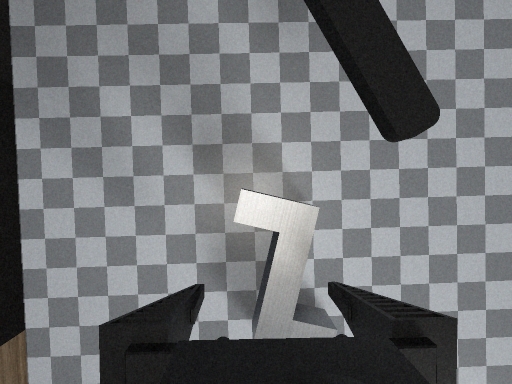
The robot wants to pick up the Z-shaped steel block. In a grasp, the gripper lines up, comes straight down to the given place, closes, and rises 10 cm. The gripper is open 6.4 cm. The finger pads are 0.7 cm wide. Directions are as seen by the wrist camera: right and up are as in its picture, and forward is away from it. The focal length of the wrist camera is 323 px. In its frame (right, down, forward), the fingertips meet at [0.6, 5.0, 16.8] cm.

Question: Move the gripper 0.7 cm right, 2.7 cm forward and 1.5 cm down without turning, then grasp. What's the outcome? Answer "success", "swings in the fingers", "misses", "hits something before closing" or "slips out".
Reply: success
